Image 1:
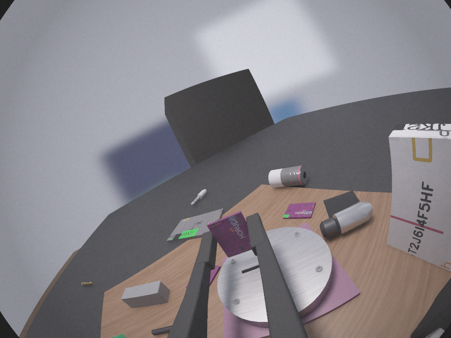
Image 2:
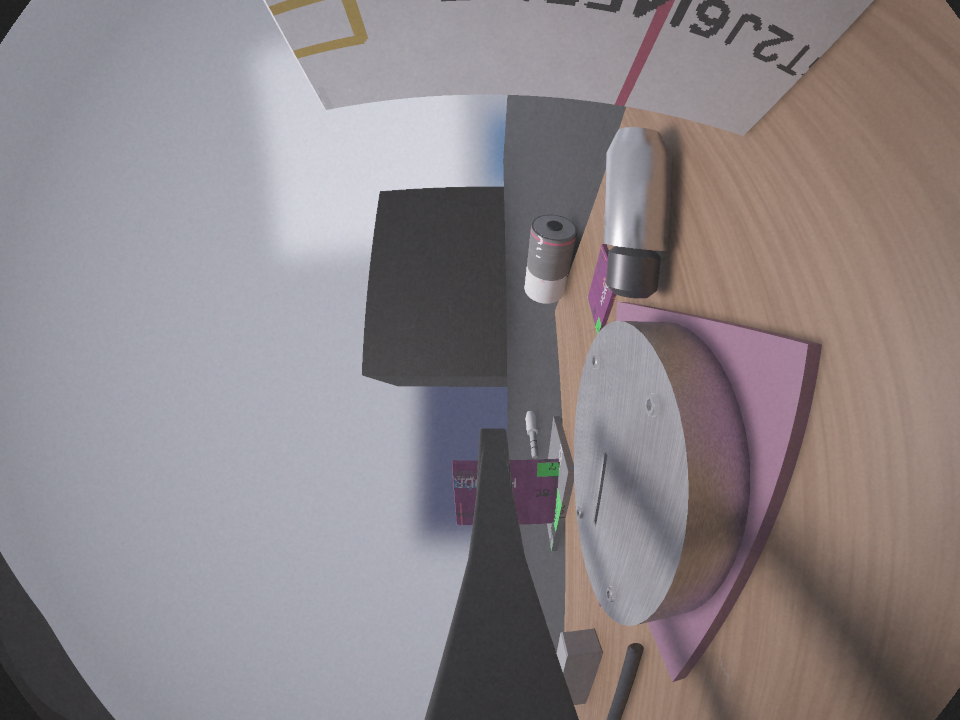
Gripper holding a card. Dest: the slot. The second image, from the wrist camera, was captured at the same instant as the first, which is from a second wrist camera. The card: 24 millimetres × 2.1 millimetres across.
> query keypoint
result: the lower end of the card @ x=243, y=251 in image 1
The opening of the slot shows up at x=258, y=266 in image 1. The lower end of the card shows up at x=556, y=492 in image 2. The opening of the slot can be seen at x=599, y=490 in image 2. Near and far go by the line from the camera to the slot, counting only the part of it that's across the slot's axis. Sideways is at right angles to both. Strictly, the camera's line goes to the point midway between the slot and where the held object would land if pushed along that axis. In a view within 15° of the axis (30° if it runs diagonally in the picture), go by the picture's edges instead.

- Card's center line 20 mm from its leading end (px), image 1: x=231, y=232
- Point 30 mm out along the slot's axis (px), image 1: x=241, y=238
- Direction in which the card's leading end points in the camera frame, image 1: [0.44, 0.88, 0.20]
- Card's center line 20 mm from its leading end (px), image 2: x=492, y=494
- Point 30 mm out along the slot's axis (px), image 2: x=496, y=495
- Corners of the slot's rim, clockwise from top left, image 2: x=603, y=451, x=606, y=455, x=595, y=526, x=593, y=520
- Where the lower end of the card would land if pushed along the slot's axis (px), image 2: x=590, y=490
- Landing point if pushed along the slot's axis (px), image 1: x=249, y=260
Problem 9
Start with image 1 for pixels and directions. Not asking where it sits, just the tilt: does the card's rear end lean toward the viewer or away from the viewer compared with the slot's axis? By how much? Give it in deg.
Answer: Away, 2°
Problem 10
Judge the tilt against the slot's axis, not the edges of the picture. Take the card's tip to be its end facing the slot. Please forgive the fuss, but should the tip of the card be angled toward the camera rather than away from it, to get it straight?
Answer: No
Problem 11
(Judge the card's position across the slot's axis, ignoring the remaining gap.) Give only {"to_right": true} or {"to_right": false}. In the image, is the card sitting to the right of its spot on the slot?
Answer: {"to_right": false}
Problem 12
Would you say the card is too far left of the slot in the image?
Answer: Yes
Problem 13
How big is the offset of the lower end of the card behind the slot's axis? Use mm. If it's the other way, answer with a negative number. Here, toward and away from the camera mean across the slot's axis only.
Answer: 9.9
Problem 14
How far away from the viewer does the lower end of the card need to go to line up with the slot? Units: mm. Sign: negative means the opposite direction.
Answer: -9.9
